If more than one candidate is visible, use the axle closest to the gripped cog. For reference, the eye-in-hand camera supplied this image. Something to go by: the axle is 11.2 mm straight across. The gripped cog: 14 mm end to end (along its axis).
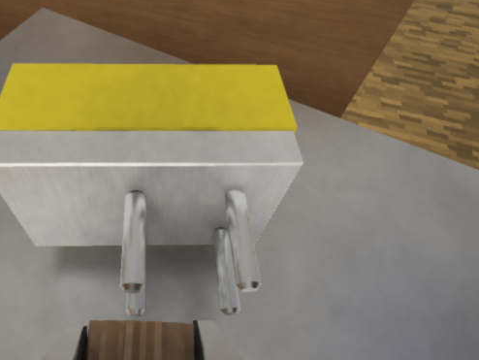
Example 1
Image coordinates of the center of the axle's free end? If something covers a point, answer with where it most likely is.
(132, 291)
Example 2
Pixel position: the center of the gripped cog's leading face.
(142, 322)
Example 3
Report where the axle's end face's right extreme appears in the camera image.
(140, 291)
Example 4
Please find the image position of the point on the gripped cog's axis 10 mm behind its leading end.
(140, 353)
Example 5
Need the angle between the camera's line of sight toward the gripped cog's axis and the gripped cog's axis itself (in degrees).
88.4
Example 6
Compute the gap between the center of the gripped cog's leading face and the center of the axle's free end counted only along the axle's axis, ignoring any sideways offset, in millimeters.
11.4
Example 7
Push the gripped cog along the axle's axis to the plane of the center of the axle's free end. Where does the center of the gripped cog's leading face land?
(143, 291)
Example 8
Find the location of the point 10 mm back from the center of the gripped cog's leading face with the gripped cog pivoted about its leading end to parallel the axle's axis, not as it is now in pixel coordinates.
(141, 353)
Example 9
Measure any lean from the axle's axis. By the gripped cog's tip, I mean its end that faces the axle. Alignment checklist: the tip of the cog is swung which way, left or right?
right
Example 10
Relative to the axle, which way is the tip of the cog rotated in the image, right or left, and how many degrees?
Right, 2.0 degrees
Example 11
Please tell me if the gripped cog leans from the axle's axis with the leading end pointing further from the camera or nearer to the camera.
nearer
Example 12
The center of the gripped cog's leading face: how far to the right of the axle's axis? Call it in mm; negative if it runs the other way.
+4.8
